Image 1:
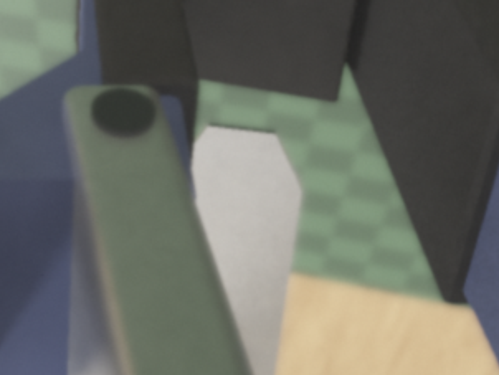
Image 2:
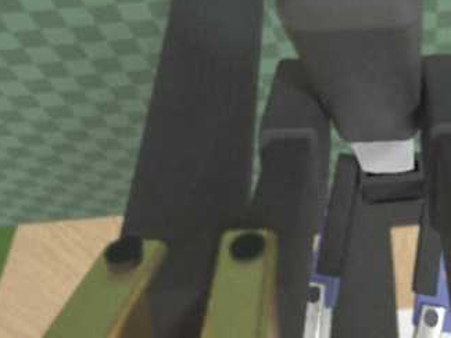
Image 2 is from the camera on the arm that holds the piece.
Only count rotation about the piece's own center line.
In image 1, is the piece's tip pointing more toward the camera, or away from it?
Toward
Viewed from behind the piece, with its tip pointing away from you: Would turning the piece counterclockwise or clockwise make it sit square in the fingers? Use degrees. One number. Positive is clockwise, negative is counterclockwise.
0
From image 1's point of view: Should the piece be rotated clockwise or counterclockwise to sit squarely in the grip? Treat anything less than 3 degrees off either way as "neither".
neither
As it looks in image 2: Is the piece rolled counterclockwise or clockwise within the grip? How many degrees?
0 degrees
